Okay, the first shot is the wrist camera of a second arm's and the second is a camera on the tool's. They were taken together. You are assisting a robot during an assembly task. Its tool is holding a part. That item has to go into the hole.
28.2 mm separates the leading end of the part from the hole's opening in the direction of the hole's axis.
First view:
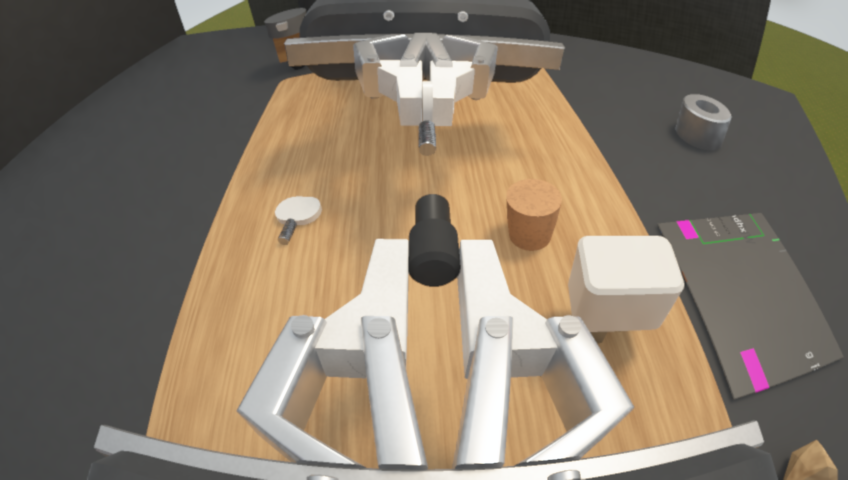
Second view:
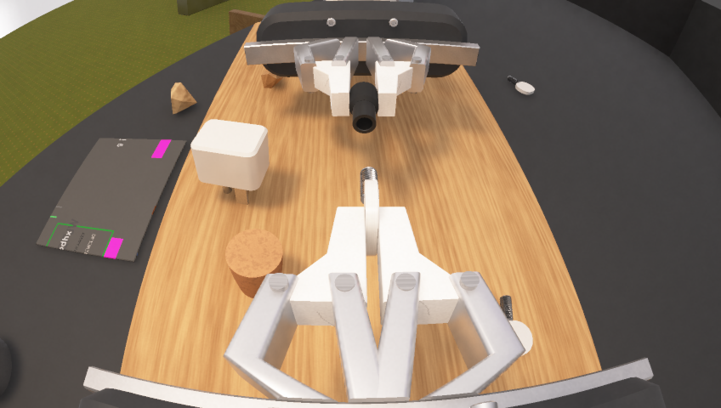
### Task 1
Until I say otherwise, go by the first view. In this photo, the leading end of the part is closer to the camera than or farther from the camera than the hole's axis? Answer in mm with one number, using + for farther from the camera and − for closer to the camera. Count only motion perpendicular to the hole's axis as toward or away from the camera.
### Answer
-0.9
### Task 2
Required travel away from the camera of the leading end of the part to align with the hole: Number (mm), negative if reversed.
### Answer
0.9
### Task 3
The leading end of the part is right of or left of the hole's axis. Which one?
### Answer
Left
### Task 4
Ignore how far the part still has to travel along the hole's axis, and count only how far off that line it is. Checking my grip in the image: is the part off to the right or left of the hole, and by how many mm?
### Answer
Left, 1.0 mm
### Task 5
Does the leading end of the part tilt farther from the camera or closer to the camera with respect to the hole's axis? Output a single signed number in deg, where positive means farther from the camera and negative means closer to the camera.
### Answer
6
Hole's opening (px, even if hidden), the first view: [432, 207]
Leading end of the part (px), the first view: [427, 149]
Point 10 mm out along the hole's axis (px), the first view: [431, 185]
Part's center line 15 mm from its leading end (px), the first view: [426, 123]
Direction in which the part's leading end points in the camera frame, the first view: [0.00, 0.77, -0.64]
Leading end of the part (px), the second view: [368, 173]
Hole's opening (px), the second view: [364, 124]
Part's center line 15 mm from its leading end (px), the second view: [370, 204]
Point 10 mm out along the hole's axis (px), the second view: [364, 140]
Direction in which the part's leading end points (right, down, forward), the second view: [-0.01, -0.69, 0.73]
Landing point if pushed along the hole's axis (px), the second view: [367, 122]
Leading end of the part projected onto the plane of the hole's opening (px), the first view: [428, 204]
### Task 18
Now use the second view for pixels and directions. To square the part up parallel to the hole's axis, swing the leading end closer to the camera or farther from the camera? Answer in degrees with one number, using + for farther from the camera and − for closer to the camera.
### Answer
-6
